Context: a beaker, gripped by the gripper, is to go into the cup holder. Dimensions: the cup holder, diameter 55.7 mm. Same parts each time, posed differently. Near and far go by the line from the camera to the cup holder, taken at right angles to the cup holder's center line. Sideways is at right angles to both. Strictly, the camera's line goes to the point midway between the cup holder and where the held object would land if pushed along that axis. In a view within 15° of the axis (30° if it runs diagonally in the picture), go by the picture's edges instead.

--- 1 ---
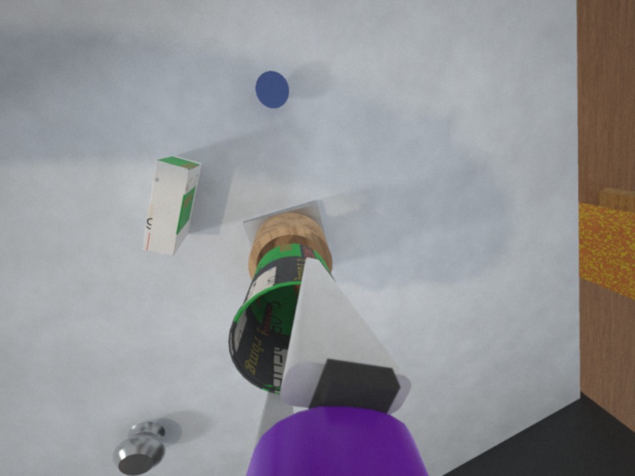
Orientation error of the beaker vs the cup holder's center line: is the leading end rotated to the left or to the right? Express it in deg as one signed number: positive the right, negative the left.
-1
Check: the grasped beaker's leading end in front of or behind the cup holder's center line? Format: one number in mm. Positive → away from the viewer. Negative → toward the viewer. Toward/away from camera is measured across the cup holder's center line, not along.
-2.7
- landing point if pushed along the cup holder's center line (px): (291, 263)
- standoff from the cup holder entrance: 23.9 mm

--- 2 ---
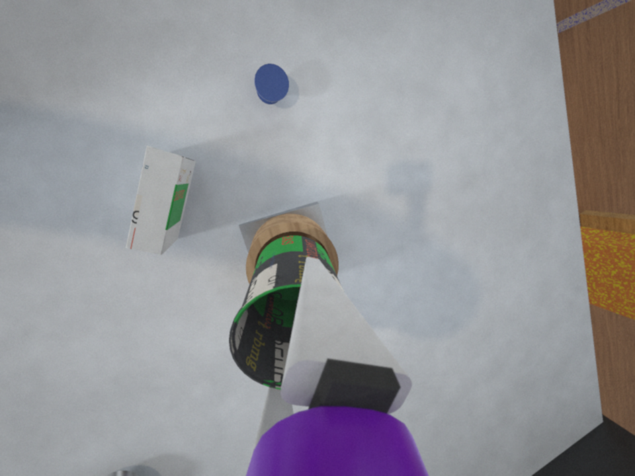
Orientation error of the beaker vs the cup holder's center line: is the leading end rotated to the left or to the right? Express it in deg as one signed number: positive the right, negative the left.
3
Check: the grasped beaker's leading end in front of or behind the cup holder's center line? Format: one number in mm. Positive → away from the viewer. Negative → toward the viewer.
0.0
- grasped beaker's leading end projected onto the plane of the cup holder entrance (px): (293, 267)
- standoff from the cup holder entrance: 3.6 mm

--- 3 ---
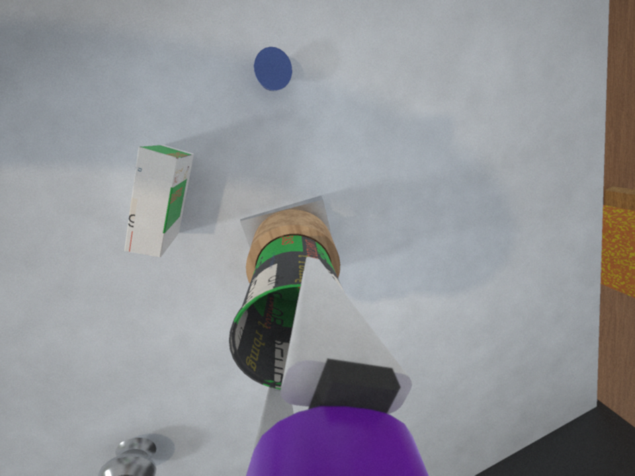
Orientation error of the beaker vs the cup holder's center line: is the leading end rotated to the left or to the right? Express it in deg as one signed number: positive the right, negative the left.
0
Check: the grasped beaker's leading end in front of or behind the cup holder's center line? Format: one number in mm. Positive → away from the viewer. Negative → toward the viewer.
0.0
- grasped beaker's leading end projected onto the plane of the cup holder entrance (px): (293, 269)
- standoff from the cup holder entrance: 0.4 mm

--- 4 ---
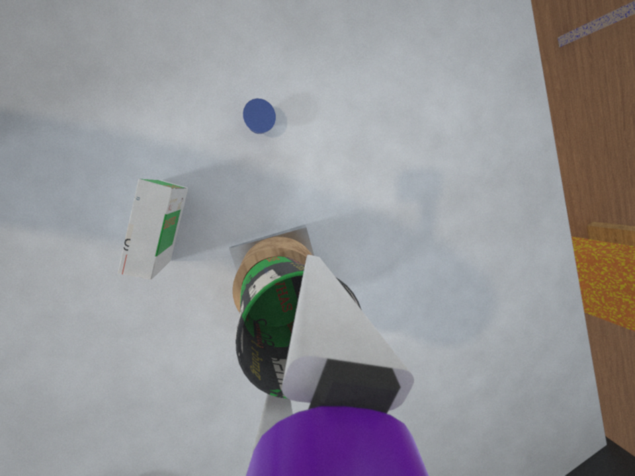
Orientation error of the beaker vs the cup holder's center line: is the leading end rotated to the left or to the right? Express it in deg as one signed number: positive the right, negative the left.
-11
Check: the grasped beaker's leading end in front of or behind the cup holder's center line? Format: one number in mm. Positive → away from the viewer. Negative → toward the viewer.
-2.8
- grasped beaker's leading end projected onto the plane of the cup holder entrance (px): (278, 287)
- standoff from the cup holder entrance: 8.6 mm

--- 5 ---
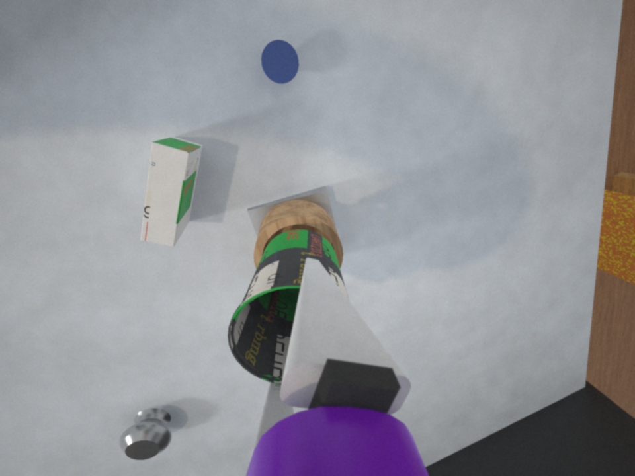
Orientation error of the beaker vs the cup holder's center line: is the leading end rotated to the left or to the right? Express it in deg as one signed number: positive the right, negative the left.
3
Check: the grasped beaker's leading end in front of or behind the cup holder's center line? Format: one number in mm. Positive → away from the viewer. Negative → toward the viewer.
-3.1
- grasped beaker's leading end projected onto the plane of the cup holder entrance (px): (299, 254)
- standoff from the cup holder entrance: 13.2 mm

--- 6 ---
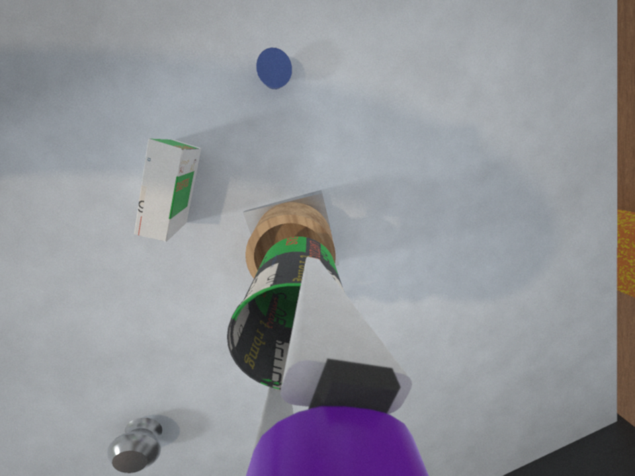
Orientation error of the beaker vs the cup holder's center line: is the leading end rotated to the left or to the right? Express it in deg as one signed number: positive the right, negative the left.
0
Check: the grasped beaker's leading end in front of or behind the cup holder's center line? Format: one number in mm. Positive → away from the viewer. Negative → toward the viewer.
4.1
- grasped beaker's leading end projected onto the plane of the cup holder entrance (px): (299, 263)
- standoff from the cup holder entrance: 11.7 mm

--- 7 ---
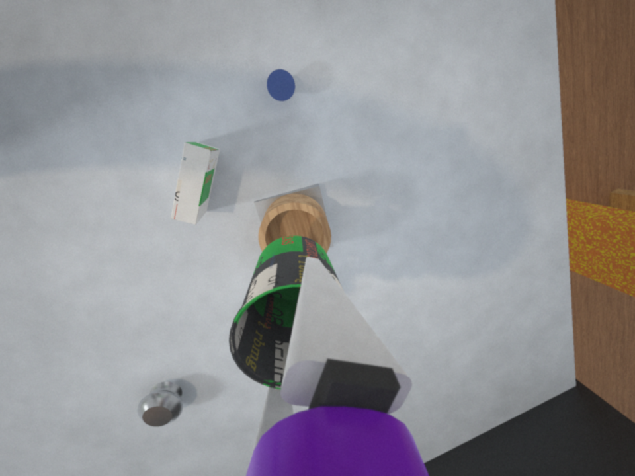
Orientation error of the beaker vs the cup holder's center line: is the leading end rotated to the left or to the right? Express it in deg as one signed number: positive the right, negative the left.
-2
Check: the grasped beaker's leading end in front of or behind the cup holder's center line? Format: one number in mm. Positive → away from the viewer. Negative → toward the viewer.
0.0
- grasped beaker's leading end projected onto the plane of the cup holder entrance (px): (295, 238)
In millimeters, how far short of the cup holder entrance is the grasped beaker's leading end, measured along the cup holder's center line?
Unclear at this size: about 56 to 83 mm. A closer look would help.

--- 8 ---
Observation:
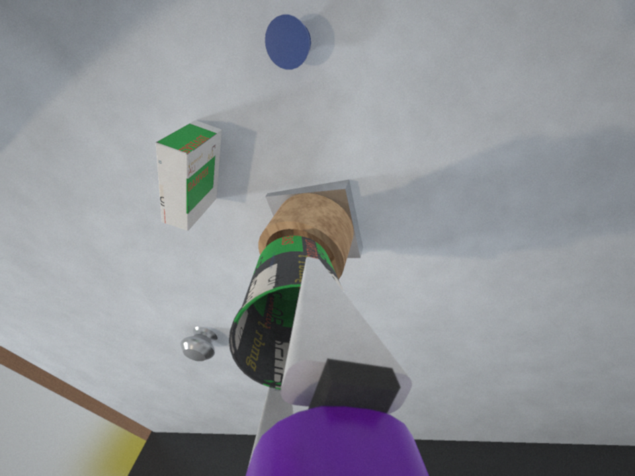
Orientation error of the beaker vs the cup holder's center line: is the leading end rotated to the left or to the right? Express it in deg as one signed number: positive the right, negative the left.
-13
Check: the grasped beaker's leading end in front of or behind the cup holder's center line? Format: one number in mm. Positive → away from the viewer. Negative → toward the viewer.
-0.3
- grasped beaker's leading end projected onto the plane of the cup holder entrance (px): (299, 257)
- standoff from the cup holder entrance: 12.7 mm
